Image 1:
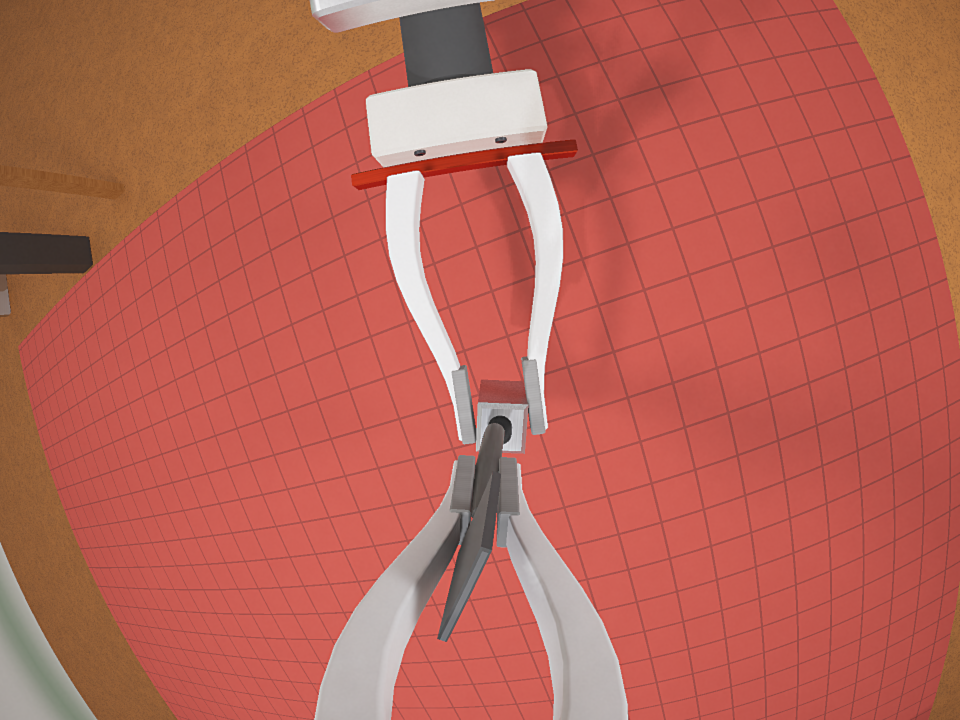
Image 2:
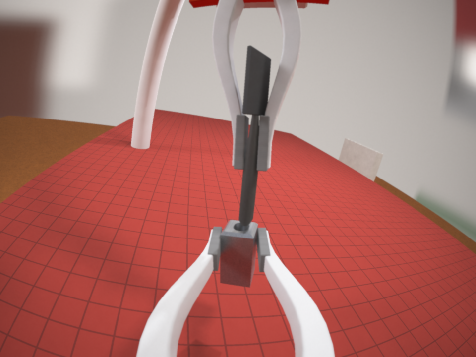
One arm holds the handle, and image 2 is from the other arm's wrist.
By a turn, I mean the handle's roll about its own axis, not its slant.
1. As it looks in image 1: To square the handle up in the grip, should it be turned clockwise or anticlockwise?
Anticlockwise

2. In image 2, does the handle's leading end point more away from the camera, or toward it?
Away

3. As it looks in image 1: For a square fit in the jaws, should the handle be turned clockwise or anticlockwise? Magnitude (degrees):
Anticlockwise, 17.7 degrees

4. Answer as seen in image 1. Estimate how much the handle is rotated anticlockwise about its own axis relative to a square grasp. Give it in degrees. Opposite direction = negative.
-17.7

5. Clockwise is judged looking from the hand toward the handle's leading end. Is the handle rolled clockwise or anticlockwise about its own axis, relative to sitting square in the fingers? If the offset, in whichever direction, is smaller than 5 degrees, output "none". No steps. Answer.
Clockwise
